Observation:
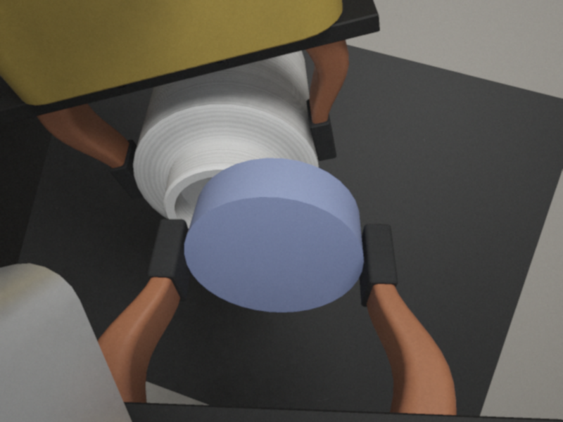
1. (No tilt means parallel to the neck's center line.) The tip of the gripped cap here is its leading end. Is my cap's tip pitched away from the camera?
Yes.
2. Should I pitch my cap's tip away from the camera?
No.
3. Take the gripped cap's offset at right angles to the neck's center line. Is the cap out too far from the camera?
No
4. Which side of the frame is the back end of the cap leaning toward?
Left
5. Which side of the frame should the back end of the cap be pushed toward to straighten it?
Right
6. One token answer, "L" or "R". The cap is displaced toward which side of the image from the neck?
R
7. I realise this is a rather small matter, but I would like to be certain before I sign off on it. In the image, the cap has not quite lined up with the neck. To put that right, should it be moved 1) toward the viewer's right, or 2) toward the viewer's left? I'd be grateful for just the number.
2
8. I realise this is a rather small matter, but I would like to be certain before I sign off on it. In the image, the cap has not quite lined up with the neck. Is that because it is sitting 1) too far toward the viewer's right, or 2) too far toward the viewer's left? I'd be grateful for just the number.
1
